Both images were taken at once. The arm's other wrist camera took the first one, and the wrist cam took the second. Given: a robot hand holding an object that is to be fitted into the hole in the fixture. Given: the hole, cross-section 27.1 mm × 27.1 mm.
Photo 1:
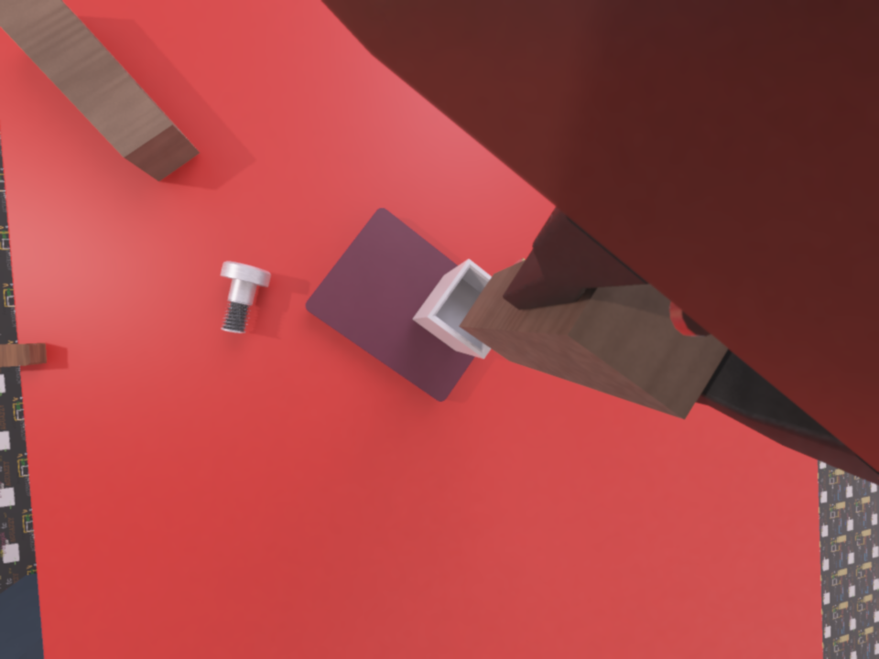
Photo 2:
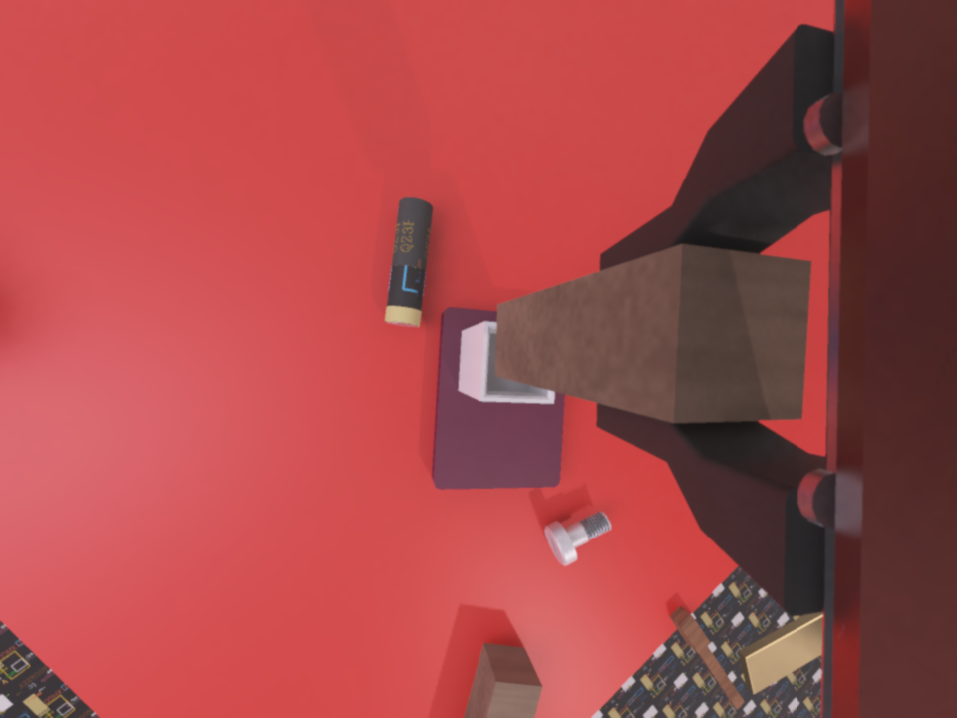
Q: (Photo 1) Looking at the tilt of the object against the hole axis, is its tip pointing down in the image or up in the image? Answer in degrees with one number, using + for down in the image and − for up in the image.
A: -0.5

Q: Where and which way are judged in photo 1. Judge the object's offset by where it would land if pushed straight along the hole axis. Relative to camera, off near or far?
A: Far

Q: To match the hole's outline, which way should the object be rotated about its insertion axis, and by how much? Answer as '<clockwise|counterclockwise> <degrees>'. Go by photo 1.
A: clockwise 2.0

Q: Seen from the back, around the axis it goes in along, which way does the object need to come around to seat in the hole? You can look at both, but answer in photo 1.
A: Clockwise

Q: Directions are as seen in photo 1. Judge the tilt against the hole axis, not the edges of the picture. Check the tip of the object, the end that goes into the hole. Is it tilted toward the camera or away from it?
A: Away from it

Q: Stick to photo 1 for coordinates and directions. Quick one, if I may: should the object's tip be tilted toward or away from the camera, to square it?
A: Toward

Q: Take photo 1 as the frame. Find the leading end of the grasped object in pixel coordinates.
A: (501, 317)

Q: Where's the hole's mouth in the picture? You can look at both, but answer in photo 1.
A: (476, 309)

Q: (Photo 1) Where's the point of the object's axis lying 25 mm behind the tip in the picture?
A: (525, 317)

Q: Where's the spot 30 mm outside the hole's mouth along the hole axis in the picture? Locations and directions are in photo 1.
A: (502, 305)

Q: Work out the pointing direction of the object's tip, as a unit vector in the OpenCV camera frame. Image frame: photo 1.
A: [-0.15, -0.03, 0.99]

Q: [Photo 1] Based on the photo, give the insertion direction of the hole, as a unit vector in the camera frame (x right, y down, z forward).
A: [-0.20, -0.01, 0.98]

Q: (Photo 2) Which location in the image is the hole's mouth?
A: (520, 363)

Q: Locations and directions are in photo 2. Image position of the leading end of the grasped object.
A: (529, 341)

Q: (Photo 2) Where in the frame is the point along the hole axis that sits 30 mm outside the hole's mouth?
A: (550, 364)

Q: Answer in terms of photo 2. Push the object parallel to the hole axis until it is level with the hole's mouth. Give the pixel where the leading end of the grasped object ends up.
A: (519, 343)

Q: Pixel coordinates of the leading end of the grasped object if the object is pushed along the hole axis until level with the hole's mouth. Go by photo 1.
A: (491, 318)
